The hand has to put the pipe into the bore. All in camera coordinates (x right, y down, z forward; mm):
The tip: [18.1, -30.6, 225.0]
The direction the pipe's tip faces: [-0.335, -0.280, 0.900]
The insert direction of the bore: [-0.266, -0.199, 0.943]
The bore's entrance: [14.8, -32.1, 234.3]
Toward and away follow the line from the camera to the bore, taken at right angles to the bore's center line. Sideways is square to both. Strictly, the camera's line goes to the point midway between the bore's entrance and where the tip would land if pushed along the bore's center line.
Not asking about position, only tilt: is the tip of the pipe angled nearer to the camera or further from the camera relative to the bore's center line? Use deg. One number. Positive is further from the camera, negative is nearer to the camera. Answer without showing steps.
-5
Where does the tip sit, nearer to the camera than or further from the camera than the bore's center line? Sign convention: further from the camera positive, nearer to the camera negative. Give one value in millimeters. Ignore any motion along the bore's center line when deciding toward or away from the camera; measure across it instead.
1
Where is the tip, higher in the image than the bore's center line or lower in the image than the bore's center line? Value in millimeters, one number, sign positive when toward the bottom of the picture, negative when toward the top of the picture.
-1
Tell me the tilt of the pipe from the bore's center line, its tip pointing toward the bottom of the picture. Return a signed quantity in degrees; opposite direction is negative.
-4
